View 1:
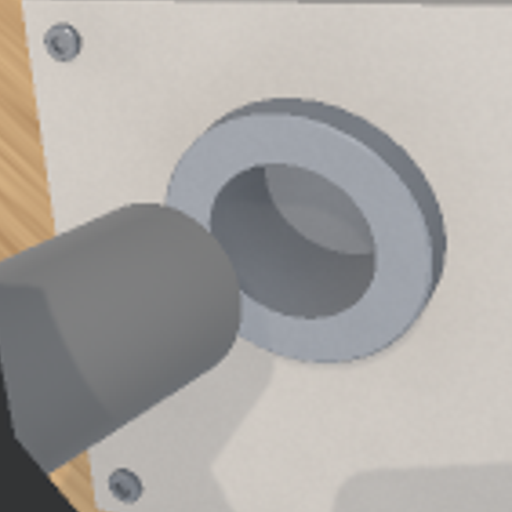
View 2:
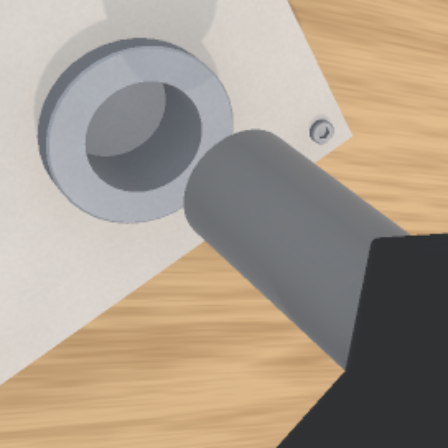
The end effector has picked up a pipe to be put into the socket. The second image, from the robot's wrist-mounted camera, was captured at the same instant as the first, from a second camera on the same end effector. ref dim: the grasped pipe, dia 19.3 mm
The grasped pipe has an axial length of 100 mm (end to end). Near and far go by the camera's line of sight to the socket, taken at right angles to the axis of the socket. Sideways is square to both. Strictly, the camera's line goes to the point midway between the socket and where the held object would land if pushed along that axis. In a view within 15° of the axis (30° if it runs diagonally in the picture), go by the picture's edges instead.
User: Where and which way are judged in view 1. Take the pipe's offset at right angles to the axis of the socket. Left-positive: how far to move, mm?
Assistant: -7.0 mm
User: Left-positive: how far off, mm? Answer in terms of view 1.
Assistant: 7.0 mm
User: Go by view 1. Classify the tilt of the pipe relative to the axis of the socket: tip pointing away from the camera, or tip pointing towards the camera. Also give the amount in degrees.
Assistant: 5 deg away
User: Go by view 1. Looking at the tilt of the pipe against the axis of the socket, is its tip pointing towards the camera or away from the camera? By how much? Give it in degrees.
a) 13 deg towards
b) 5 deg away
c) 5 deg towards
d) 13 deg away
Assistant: b
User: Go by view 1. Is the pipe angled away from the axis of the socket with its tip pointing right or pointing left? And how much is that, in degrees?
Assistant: 10 deg right
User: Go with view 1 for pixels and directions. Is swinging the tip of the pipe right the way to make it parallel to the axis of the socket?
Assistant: no
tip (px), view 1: x=157, y=290
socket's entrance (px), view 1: x=290, y=242
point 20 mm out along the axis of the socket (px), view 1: x=221, y=322
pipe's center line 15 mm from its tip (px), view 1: x=81, y=332
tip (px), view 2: x=239, y=185
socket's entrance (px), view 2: x=145, y=137
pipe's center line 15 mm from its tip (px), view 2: x=295, y=231
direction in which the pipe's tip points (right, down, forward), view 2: [-0.68, -0.41, 0.61]
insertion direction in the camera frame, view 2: [-0.59, -0.32, 0.74]
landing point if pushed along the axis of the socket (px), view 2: x=185, y=137
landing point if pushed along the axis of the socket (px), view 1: x=240, y=204
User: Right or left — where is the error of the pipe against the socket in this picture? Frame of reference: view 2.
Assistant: Right
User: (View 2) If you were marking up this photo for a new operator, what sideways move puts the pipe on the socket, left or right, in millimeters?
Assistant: Left, 6.8 mm
